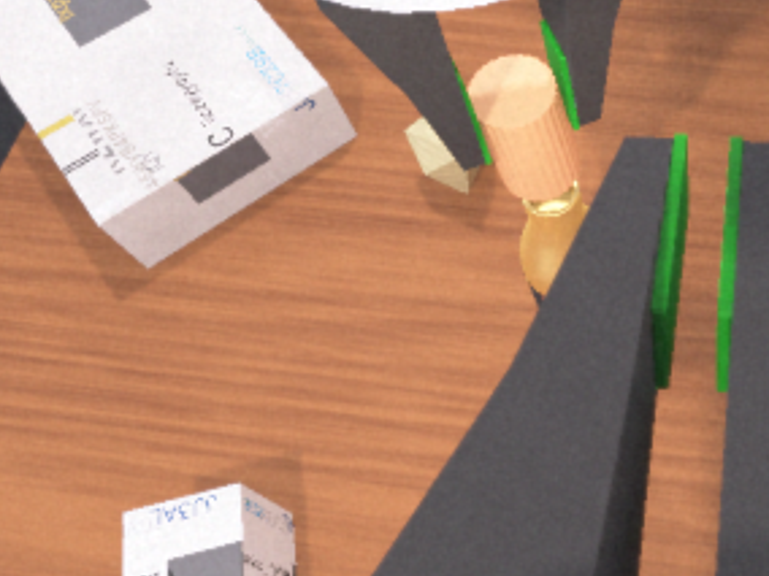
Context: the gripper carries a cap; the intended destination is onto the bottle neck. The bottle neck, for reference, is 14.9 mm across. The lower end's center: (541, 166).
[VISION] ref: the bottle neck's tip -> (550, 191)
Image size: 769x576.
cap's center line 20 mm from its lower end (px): (523, 121)
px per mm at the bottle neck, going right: 3.9
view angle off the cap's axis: 33.9 degrees
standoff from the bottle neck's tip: 0.0118 m
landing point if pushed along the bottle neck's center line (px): (548, 191)
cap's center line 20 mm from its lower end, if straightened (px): (527, 120)

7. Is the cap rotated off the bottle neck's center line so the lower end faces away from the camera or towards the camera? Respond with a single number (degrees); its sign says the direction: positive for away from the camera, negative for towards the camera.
0.1

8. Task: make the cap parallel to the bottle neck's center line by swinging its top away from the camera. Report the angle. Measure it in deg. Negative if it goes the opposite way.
0.1

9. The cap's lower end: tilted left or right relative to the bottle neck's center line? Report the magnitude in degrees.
2.6 degrees right
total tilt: 2.6 degrees
